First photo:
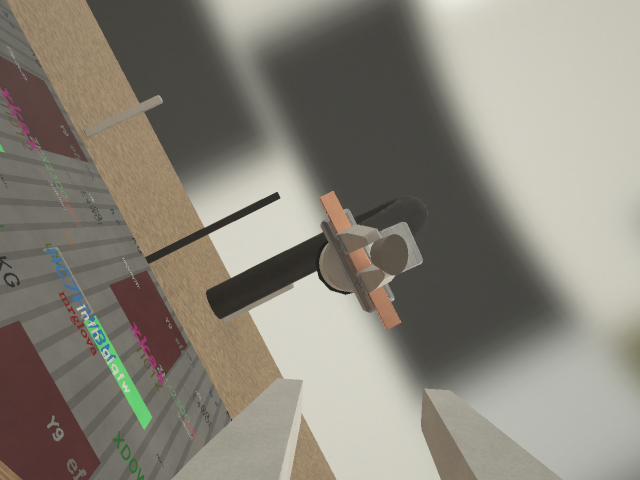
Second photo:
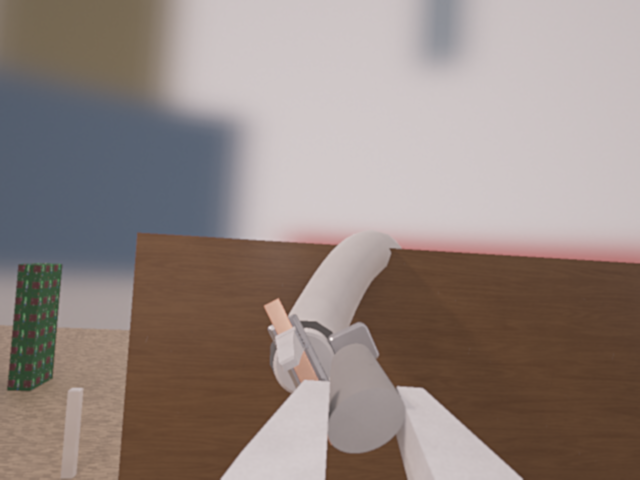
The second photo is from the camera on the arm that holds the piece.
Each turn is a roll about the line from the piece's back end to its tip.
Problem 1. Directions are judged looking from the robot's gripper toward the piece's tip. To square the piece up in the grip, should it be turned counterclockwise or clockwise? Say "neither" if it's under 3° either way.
Clockwise

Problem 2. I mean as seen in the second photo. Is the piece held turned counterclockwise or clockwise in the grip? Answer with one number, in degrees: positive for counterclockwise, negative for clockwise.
+30
